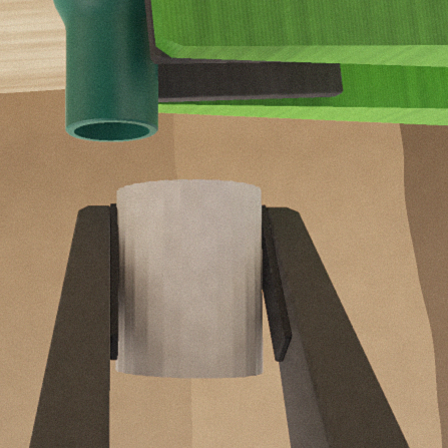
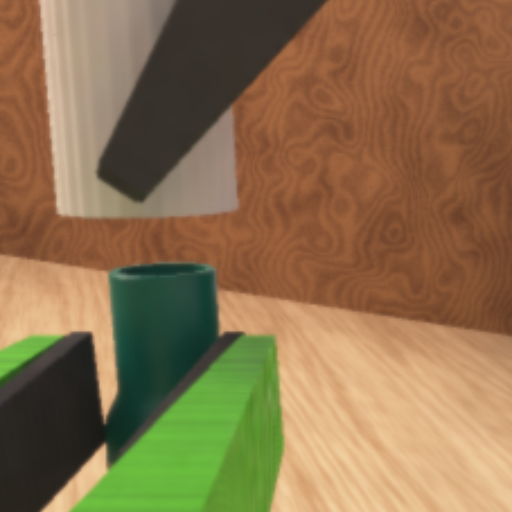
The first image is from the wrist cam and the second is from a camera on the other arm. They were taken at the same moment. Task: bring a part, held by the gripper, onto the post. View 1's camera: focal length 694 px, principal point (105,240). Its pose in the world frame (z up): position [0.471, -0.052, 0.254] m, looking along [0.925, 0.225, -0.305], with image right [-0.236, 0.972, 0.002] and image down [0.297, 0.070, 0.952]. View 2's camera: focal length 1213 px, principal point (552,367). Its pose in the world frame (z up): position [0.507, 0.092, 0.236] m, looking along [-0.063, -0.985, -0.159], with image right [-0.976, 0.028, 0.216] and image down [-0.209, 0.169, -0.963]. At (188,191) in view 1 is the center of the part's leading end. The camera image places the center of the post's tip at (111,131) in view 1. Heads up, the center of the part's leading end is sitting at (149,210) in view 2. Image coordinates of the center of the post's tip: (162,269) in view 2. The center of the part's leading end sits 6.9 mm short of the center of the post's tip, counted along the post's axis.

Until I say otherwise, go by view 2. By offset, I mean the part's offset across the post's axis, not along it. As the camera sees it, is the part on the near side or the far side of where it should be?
the near side
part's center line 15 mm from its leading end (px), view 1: (188,323)
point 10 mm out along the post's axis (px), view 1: (112,218)
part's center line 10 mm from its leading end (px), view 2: (142,103)
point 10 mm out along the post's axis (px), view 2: (155,172)
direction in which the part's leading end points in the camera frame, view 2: [0.00, 0.98, 0.21]
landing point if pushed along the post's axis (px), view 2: (154,282)
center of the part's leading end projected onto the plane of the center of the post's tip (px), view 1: (187,132)
